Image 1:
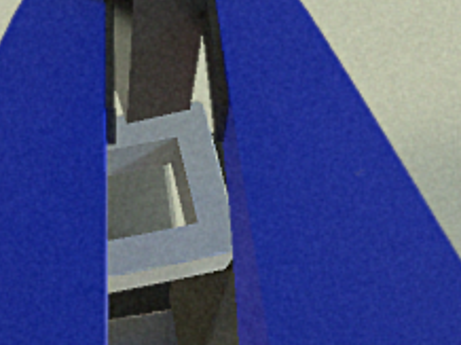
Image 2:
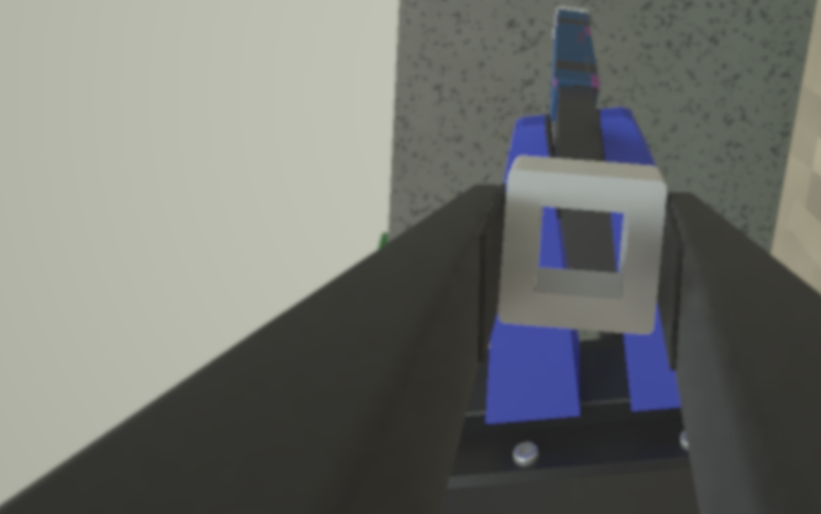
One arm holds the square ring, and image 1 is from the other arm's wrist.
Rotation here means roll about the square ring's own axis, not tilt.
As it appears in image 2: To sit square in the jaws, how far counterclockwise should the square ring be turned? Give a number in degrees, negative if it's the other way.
2
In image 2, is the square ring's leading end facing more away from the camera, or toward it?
Away
